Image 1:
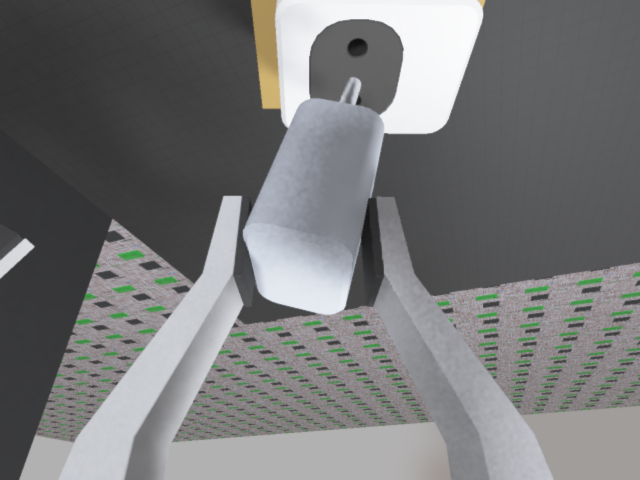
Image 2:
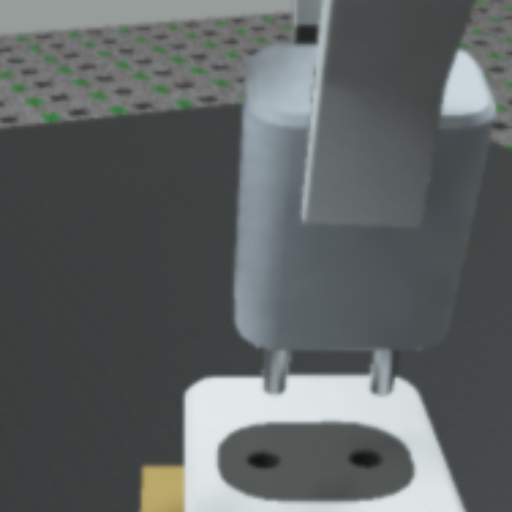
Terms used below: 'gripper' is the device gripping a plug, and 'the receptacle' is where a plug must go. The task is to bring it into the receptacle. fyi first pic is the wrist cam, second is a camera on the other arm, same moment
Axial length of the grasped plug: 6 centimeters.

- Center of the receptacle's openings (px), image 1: [354, 76]
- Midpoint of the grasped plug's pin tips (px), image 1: [351, 110]
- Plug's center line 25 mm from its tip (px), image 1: [332, 168]
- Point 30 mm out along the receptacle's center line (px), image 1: [361, 139]
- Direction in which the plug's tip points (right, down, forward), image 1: [0.25, -0.80, 0.55]
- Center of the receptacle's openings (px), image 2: [314, 459]
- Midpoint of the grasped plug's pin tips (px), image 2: [327, 390]
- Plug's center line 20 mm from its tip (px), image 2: [339, 300]
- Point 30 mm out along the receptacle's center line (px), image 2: [321, 310]
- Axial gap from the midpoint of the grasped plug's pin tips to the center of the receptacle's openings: 15.3 mm
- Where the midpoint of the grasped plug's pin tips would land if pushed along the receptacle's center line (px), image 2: [323, 464]
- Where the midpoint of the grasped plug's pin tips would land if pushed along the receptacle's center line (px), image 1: [348, 80]
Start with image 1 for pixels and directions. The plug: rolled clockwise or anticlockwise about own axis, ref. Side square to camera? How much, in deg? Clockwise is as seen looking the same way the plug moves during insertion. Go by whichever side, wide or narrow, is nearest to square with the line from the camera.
10 degrees anticlockwise
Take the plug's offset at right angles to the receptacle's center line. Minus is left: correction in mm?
2.0 mm
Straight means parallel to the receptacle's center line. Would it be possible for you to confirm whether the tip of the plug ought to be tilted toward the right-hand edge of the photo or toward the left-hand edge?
It ought to be tilted toward the left-hand edge.
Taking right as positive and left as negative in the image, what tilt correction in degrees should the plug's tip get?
-15°
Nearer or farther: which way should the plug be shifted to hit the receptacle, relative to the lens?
Nearer
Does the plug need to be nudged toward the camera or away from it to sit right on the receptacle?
Toward it
